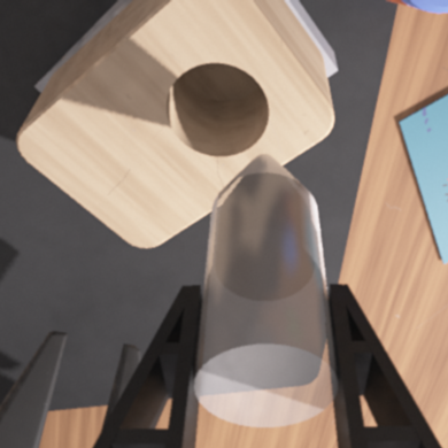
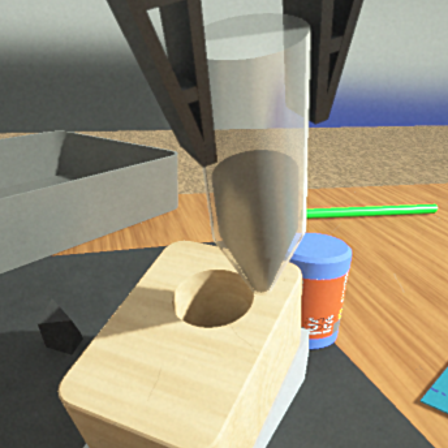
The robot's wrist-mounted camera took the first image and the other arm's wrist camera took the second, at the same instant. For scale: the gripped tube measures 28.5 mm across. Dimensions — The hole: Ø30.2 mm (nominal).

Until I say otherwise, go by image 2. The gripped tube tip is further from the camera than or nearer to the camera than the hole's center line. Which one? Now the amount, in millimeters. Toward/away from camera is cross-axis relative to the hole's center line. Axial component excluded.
nearer, 6.1 mm
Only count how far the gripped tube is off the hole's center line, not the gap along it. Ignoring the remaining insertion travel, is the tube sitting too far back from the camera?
No.
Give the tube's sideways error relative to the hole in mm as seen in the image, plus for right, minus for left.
+17.5 mm
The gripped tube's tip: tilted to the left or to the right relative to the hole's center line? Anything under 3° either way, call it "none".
none
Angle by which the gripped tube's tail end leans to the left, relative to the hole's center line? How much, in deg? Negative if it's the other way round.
0.0
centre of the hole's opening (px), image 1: (218, 112)
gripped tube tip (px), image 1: (264, 163)
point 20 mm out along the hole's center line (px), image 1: (214, 149)
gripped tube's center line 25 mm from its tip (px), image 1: (264, 215)
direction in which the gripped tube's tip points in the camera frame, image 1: [-0.01, -0.70, 0.72]
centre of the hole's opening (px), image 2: (212, 297)
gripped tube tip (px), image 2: (261, 288)
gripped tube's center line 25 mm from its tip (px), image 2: (258, 229)
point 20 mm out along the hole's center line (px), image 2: (205, 255)
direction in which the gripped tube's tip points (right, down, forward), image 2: [0.14, 0.69, 0.71]
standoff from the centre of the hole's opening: 7.5 mm
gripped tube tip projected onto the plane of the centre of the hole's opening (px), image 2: (262, 303)
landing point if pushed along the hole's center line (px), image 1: (263, 150)
